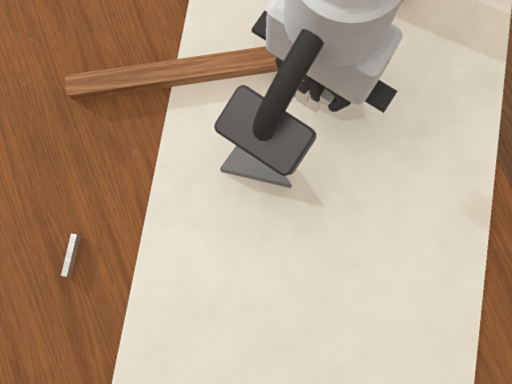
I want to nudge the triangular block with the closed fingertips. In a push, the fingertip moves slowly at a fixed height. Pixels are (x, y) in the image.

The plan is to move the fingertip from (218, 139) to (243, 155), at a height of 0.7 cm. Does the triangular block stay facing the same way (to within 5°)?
Yes.
